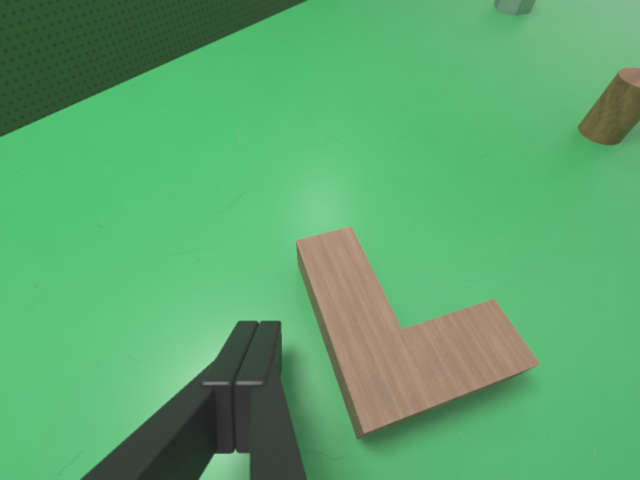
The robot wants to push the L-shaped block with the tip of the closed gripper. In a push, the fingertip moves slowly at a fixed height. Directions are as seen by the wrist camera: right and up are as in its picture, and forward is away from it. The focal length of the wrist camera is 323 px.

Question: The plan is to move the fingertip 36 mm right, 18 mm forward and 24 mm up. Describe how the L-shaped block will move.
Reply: It slides, and turns clockwise by about 25° (seen from above).
